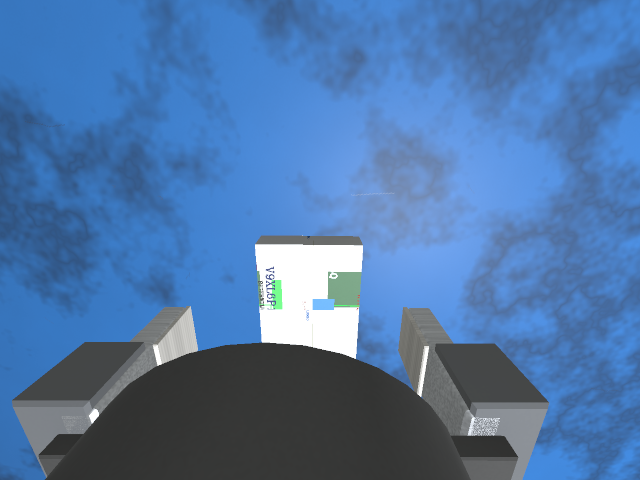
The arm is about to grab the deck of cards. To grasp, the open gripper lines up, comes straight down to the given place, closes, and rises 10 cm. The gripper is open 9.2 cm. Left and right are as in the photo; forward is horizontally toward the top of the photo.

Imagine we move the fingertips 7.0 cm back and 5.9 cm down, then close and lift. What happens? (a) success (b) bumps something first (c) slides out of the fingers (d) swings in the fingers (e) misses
a

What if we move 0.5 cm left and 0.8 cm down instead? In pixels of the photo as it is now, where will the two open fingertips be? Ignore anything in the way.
(192, 317) and (384, 318)

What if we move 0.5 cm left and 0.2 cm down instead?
(186, 325) and (388, 325)

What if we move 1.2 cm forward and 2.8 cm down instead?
(215, 277) and (387, 278)

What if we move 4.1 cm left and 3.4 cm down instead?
(150, 290) and (311, 291)

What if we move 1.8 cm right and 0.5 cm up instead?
(232, 336) and (446, 337)

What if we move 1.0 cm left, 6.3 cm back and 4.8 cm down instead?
(224, 361) and (357, 361)

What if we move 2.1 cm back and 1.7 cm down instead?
(214, 341) and (387, 342)
